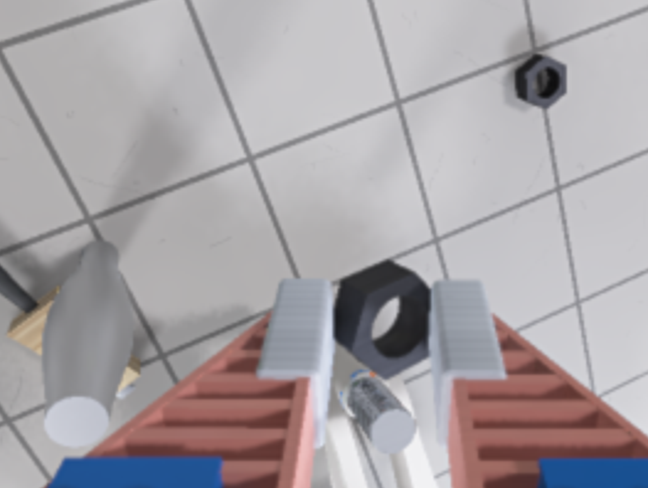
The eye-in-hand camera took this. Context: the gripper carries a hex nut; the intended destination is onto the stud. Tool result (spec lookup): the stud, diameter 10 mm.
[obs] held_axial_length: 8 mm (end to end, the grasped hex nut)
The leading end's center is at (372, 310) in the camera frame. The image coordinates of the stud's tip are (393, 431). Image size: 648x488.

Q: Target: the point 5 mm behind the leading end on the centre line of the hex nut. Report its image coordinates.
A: (388, 320)

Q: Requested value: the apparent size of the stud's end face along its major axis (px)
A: 49 px

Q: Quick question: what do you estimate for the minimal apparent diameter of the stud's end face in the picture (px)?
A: 43 px

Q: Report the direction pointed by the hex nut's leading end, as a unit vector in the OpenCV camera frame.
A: [-0.55, -0.29, 0.78]

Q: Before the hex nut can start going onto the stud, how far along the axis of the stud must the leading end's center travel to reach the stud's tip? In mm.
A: 12.4 mm

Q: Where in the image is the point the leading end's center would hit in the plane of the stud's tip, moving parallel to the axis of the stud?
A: (355, 296)

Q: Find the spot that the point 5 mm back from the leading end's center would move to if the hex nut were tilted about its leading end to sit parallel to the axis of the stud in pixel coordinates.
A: (380, 316)

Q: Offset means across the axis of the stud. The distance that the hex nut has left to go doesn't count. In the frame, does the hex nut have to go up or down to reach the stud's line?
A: It has to go down in the frame.

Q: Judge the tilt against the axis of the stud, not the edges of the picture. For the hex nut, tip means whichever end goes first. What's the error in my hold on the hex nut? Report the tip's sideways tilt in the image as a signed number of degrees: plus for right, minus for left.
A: -17°
